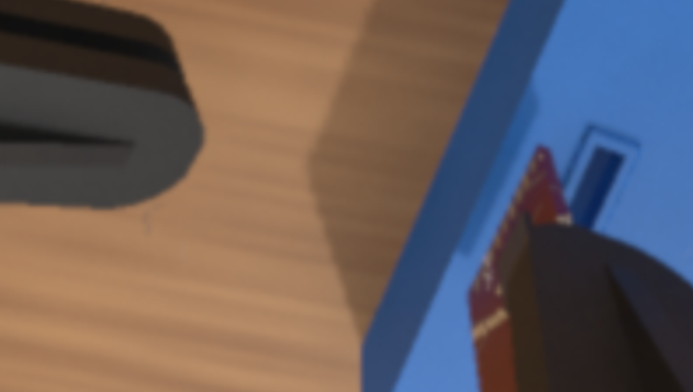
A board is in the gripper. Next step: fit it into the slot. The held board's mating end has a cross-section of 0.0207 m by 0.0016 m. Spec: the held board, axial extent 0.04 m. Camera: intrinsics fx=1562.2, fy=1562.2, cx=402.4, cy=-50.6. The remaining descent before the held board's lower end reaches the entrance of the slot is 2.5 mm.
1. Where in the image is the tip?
x=507, y=221

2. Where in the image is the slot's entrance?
x=573, y=234

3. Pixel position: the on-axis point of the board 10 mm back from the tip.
x=515, y=259

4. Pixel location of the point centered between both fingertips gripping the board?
x=543, y=371

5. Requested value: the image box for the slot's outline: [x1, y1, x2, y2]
[520, 144, 626, 321]

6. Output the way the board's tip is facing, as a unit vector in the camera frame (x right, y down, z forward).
[-0.02, -0.26, 0.97]

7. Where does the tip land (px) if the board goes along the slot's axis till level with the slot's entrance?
x=506, y=212

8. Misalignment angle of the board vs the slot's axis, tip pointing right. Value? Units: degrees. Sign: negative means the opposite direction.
0

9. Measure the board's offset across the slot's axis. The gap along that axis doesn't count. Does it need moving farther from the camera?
Yes.

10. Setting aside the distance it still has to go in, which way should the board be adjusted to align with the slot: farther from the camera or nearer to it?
Farther

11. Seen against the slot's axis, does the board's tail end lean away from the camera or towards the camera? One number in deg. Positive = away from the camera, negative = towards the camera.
0
